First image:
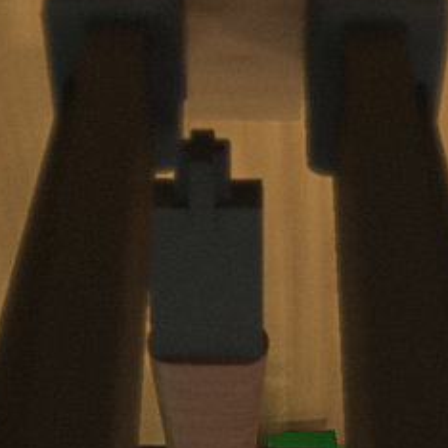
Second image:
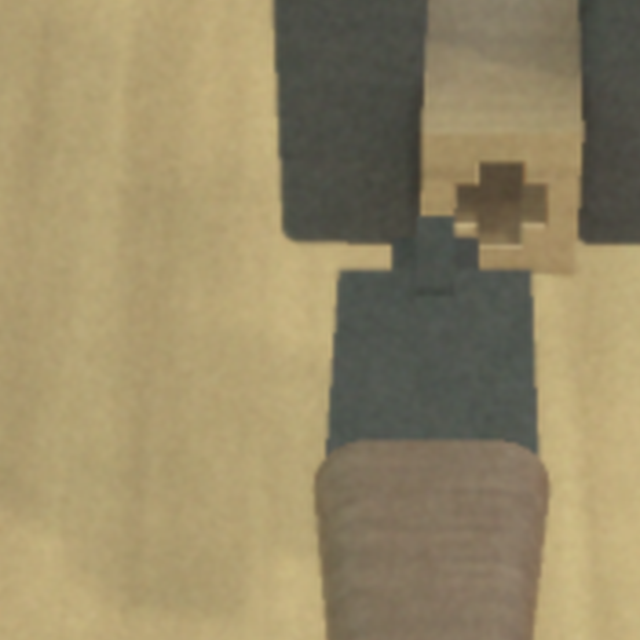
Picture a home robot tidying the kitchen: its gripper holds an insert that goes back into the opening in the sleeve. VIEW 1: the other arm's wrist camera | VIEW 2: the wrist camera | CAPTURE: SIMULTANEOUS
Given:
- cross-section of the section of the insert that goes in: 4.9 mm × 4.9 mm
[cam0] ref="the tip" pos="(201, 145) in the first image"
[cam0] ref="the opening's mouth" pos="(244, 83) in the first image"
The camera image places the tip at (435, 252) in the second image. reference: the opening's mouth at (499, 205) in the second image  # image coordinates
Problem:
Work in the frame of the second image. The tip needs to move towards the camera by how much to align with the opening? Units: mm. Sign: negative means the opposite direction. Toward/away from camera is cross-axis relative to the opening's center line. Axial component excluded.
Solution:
-1

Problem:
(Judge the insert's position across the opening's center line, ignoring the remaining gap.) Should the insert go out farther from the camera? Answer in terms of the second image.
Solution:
Yes

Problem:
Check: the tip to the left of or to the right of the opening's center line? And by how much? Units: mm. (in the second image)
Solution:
left, 4 mm

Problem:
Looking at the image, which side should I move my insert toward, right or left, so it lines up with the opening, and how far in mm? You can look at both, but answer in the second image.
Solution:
Right, 4 mm

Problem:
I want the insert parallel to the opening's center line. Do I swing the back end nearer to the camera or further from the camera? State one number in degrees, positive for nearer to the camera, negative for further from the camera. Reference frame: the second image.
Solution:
-2

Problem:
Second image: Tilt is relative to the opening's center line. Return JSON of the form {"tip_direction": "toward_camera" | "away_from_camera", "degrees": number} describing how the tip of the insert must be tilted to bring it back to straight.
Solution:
{"tip_direction": "toward_camera", "degrees": 2}
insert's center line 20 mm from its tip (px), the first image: (206, 307)
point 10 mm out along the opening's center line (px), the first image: (243, 169)
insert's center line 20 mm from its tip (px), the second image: (432, 441)
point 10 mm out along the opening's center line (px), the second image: (499, 296)
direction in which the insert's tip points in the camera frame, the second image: [0.06, -0.66, 0.74]
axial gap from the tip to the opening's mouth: 7 mm
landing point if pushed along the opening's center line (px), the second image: (437, 194)
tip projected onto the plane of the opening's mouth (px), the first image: (200, 88)
